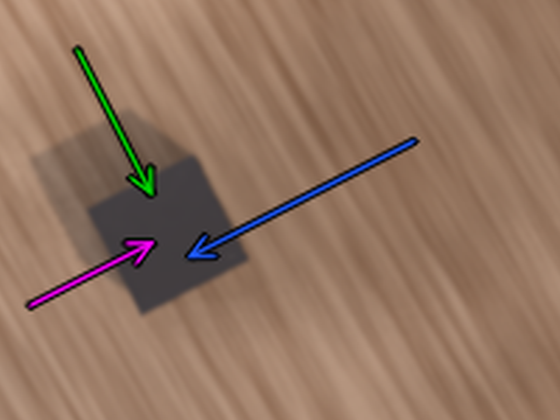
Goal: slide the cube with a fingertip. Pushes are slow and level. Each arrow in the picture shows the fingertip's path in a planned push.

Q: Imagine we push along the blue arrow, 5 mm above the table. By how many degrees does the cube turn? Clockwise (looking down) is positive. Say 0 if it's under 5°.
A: 33

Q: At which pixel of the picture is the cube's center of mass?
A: (171, 233)

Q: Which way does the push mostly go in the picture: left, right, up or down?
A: left

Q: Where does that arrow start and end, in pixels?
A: From (414, 141) to (190, 256)
